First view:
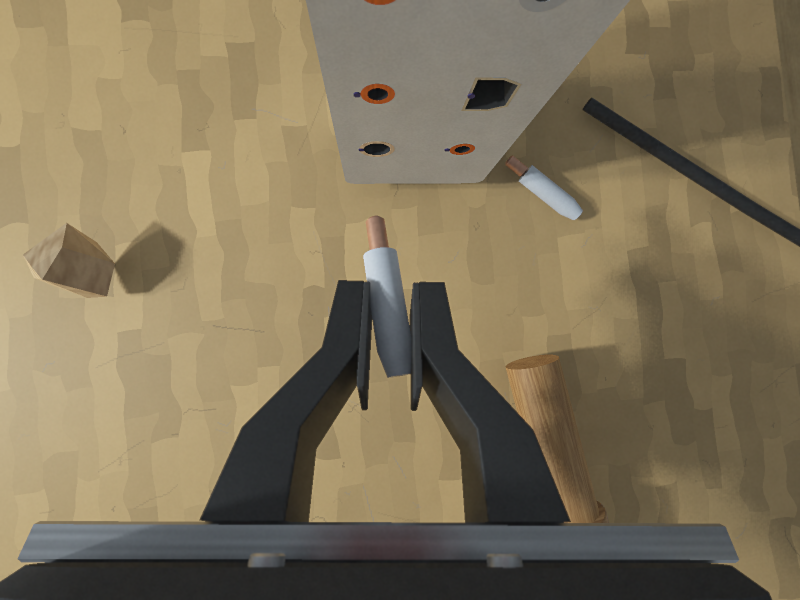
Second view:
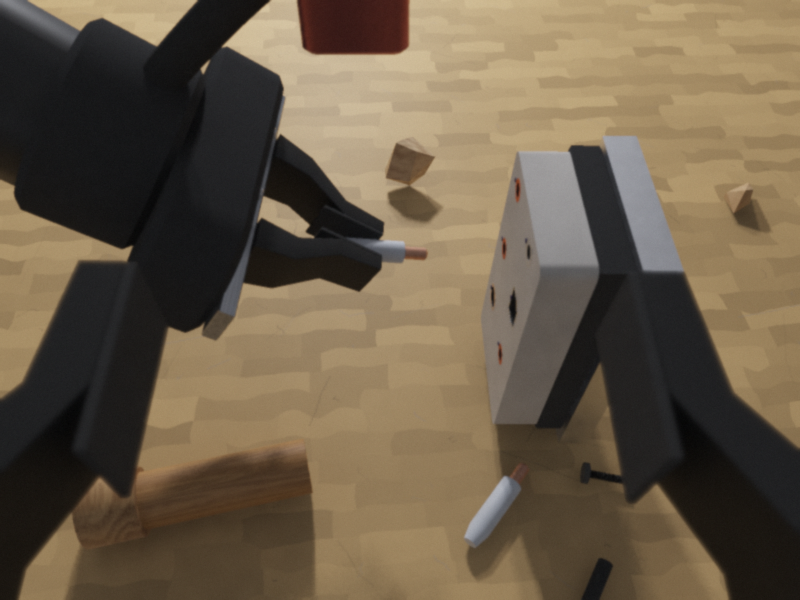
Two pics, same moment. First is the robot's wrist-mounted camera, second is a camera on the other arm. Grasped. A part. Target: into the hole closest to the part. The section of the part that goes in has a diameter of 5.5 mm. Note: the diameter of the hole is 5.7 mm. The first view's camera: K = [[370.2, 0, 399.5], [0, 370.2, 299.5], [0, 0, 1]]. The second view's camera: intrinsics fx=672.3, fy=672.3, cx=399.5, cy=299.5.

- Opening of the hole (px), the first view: (377, 94)
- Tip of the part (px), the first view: (374, 218)
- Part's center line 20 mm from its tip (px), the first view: (384, 284)
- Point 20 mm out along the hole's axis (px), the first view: (379, 166)
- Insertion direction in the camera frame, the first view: [-0.03, -1.00, 0.03]
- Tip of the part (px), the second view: (426, 254)
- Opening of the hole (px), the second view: (504, 248)
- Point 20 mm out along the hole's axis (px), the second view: (457, 248)
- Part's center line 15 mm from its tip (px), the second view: (393, 252)
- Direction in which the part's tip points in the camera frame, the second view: [0.96, 0.04, 0.28]
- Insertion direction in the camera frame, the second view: [1.00, 0.00, 0.04]
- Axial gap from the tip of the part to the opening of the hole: 32.9 mm
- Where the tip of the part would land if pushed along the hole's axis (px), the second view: (501, 254)
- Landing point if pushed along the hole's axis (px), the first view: (371, 106)

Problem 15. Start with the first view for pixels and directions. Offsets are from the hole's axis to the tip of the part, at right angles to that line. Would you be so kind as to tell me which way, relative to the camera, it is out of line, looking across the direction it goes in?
Away from the camera

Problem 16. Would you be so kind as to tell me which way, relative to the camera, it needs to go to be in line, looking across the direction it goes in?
Toward the camera

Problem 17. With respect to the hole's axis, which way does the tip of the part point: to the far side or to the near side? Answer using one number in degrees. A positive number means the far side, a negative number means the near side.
12.7

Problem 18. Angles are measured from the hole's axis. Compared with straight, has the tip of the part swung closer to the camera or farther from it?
farther

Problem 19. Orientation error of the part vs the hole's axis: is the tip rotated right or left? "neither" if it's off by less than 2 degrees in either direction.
Left
